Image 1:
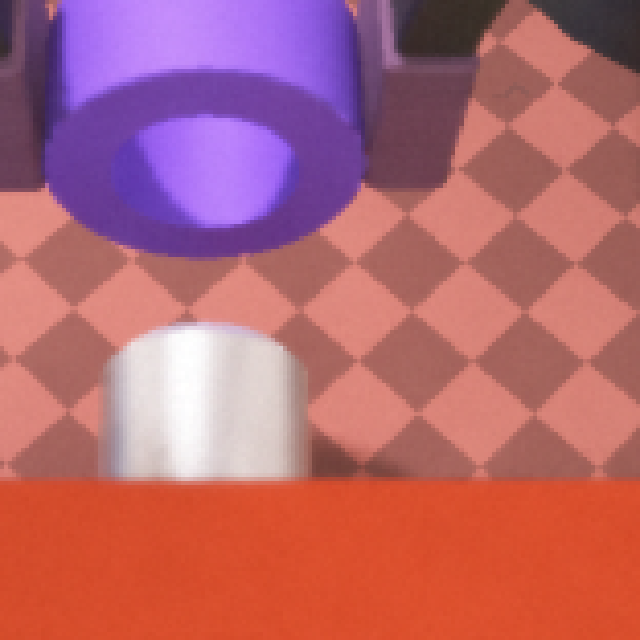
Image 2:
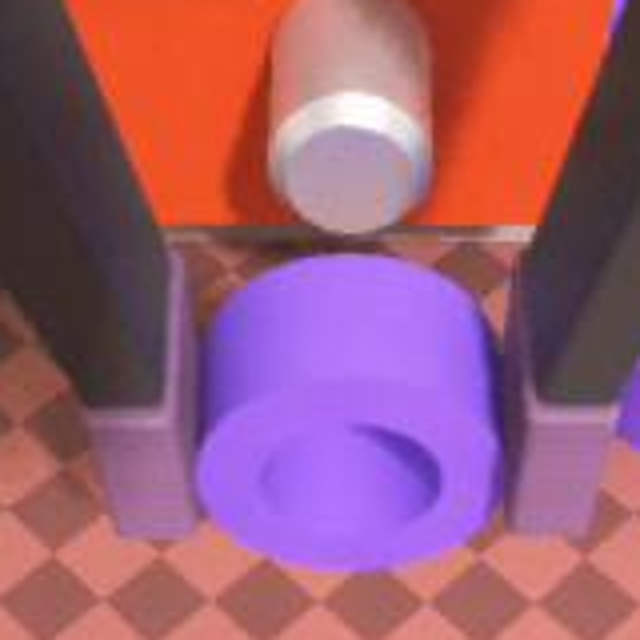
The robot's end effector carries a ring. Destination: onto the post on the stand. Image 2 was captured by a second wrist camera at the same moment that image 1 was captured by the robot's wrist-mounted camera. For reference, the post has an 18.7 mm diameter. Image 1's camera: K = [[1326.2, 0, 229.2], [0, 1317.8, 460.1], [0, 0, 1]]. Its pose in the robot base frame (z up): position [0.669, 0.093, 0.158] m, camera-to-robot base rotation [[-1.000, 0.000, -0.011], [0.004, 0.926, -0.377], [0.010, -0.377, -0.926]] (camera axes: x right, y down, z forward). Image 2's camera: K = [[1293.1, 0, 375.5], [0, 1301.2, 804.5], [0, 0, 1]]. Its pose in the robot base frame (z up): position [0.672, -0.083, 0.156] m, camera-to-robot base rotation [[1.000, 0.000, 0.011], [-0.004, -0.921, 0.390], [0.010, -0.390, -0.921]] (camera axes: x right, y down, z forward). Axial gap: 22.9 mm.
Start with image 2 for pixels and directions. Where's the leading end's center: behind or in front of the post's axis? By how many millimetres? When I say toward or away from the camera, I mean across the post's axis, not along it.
behind, 4.1 mm
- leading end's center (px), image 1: (205, 175)
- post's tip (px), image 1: (204, 360)
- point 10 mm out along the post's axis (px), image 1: (204, 265)
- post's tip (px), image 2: (350, 181)
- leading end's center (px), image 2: (350, 367)
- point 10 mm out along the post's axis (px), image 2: (349, 248)
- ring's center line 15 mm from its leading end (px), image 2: (351, 482)
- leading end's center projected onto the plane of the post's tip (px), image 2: (350, 210)
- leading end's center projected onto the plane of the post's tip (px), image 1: (204, 379)
